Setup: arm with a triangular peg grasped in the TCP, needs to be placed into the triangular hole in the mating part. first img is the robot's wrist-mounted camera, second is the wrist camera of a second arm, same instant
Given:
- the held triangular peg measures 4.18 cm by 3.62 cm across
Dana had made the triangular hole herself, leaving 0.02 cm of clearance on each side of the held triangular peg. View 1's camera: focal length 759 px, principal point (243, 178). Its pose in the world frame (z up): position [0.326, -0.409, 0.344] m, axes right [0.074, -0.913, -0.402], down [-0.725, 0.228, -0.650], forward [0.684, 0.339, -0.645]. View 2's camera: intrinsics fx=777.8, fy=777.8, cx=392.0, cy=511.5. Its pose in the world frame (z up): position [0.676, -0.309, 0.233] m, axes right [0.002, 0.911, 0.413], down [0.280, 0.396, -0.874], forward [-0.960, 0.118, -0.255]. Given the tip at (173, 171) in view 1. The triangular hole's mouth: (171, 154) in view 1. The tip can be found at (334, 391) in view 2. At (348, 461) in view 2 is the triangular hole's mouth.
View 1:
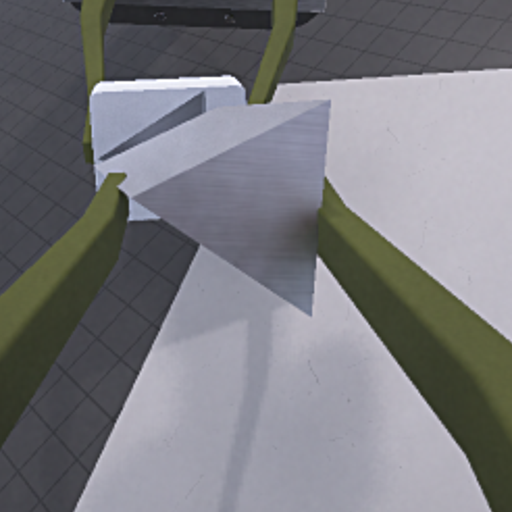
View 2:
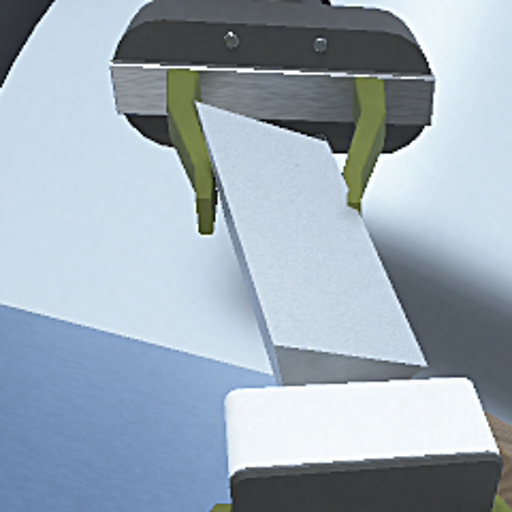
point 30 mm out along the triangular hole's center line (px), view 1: (175, 176)
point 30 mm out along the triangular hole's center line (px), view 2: (331, 377)
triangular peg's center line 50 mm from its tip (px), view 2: (286, 256)
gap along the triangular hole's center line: 25 mm
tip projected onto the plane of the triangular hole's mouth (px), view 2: (349, 461)
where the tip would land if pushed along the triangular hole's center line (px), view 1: (171, 154)

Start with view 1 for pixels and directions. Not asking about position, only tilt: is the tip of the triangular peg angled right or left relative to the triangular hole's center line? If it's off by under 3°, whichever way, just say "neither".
left

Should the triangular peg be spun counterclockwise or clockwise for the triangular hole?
Counterclockwise

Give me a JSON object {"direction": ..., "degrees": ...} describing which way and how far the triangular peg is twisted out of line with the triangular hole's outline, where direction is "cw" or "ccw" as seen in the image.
{"direction": "cw", "degrees": 9}

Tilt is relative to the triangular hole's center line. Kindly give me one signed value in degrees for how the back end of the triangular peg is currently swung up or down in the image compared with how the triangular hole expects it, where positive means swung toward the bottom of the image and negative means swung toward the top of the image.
-10°

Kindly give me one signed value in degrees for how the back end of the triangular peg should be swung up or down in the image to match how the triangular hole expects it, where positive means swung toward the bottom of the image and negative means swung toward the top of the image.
+10°

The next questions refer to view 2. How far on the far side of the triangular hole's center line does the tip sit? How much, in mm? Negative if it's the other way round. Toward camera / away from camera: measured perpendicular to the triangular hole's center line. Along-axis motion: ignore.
0
